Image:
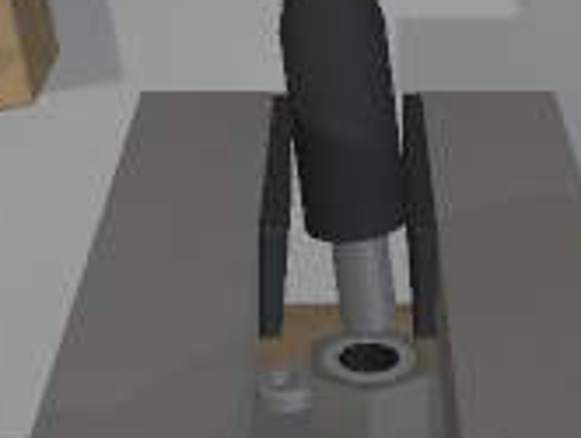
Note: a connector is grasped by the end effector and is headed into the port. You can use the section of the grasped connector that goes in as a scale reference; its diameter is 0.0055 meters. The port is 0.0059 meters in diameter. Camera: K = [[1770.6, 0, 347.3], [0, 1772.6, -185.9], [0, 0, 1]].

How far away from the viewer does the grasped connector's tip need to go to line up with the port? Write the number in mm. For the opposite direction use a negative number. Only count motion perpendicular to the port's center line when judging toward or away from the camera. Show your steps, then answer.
Tip at [370, 329], port at [368, 357]
Gap along the axis ≈ 1.5 mm
Pushed straight in, it lands at [370, 343]
Its miss has a component of 14.4 px away from the viewer
Scale that way ≈ 5.21 px/mm
Offset = 14.4 / 5.21 = 2.8 mm
Final answer: -2.8
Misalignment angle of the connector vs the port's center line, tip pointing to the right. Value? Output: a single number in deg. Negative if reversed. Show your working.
Tip at [370, 329]
30 mm back along its center line: [332, 29]
If it were straight, that would be at [371, 31]
The difference has a component of 39.0 px to the left
At about 10.71 px/mm, that's 39.0 / 10.71 = 3.6 mm
Its tail end leans asin(3.6 / 30) = 7° that way, so its tip points to the right
Final answer: 7
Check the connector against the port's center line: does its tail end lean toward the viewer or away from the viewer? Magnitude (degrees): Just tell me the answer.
Away, 2 deg
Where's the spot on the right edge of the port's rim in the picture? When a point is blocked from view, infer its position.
[399, 358]
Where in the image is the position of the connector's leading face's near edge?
[370, 338]
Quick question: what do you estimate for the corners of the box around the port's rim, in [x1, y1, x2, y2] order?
[337, 342, 399, 373]
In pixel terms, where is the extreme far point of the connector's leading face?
[370, 320]
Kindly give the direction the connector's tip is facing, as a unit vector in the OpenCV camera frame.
[0.12, 0.98, 0.16]
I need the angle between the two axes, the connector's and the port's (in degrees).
7 deg
